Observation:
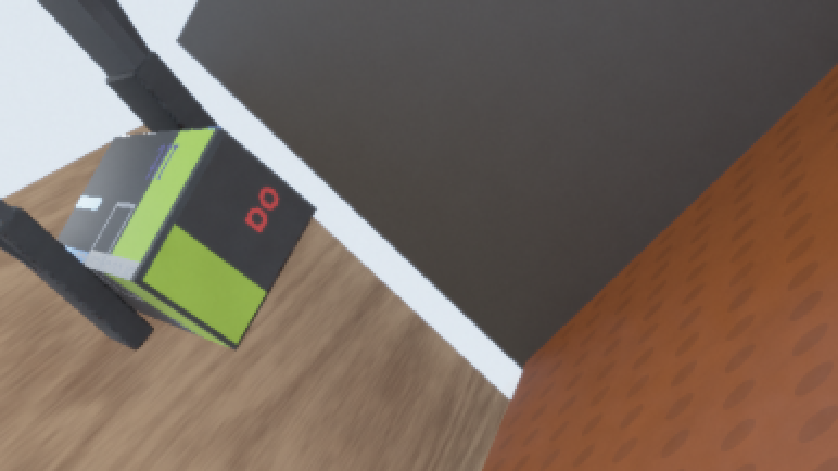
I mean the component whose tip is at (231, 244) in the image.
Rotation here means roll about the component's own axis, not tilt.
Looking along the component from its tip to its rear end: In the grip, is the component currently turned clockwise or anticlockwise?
Anticlockwise
